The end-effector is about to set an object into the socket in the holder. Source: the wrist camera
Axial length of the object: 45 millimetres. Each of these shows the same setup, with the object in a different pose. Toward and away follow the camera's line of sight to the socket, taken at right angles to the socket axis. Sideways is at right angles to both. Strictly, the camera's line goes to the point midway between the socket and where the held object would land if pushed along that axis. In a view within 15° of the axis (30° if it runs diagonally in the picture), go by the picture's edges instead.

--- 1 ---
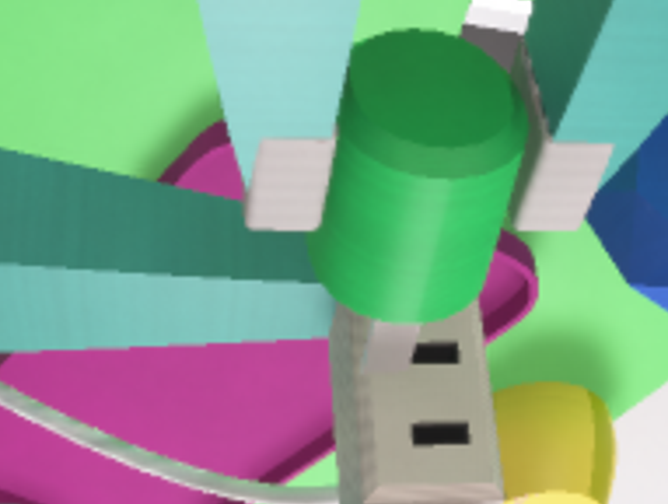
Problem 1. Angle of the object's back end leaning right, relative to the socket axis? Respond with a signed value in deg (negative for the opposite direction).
-4
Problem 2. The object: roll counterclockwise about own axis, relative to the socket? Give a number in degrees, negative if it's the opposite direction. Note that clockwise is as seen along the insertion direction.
+3
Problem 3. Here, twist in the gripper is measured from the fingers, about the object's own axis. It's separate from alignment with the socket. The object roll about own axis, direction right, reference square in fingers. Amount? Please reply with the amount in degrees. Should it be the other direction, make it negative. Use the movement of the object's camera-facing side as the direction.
+3
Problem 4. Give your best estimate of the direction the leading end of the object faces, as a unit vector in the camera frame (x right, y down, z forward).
[-0.01, 0.75, 0.67]
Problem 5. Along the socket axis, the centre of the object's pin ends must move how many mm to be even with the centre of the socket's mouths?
4.6 mm

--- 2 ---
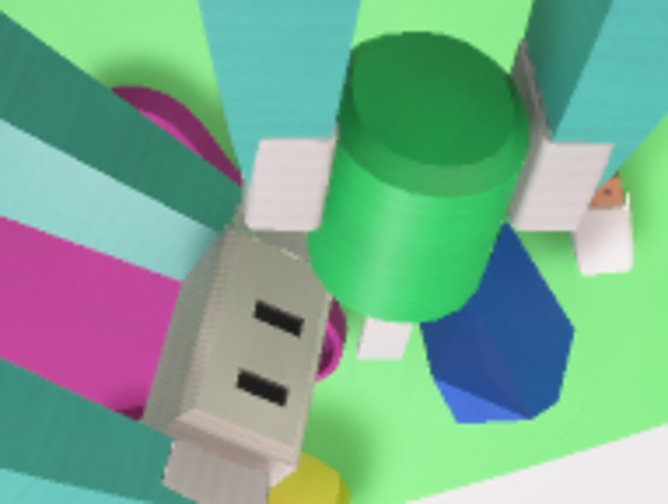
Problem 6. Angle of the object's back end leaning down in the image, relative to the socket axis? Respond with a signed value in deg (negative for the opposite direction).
-18
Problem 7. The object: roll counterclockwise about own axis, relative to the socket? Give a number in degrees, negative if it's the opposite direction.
+14
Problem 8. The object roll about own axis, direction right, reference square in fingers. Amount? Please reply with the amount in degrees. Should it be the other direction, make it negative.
0
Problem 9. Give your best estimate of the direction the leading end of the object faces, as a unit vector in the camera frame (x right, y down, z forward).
[-0.01, 0.67, 0.74]
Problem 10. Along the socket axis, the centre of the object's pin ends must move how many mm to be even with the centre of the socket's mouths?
19.0 mm

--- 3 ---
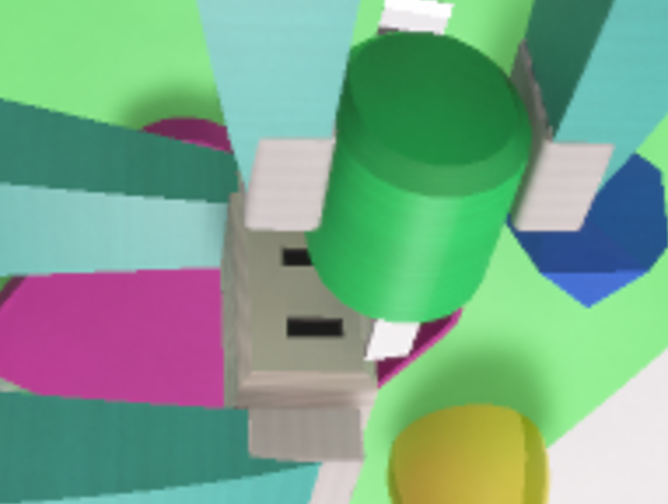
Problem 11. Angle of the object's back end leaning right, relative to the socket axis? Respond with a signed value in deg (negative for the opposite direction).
-1
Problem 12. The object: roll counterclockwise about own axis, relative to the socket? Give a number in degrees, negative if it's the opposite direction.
+9
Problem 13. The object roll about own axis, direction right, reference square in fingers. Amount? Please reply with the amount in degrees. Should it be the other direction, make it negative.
+9
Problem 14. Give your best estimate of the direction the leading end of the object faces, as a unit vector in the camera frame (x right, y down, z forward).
[-0.01, 0.67, 0.74]
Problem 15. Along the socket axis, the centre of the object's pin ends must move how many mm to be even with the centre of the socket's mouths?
5.3 mm

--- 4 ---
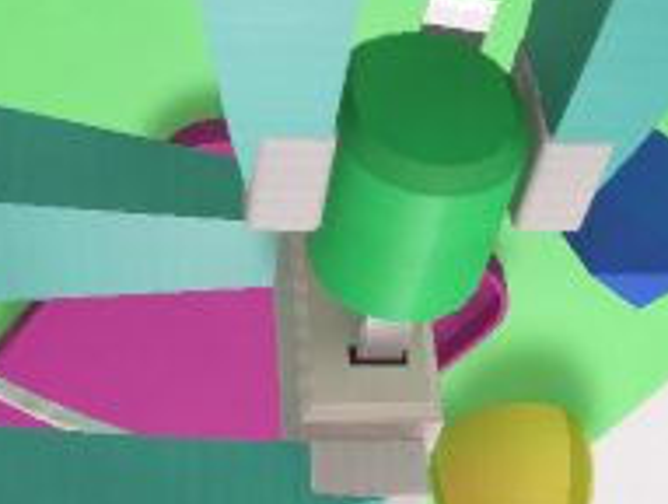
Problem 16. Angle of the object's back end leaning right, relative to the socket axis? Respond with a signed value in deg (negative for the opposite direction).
0
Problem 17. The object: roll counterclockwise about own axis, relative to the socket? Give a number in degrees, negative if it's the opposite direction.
0
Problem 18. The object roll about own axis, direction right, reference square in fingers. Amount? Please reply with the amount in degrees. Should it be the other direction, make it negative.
0
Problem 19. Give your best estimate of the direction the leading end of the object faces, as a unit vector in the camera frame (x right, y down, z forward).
[-0.01, 0.67, 0.74]
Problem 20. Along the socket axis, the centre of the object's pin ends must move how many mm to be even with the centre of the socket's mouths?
0.1 mm
